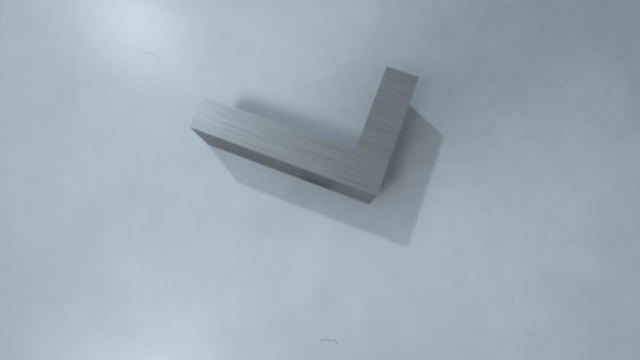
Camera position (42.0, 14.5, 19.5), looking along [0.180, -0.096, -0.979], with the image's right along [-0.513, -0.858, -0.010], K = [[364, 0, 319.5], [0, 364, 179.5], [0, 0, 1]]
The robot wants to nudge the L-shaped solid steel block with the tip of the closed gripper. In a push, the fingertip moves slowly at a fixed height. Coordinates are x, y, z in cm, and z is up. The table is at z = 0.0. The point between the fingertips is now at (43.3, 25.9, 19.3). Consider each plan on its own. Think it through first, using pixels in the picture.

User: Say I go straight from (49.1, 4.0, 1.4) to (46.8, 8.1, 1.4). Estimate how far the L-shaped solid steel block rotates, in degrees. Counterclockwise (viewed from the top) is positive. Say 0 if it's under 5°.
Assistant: Center of mass: (321, 143)
Path: (420, 41) to (381, 111)
Looking along the push, its line passes 1.9 cm left of the center of mass.
Pushing on the left turns it clockwise.
Answer: -12

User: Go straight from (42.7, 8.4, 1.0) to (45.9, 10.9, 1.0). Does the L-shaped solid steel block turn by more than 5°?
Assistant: Center of mass: (321, 143)
Path: (417, 181) to (342, 155)
Looking along the push, its line passes 0.1 cm left of the center of mass.
That leaves almost no lever to turn it.
Answer: No
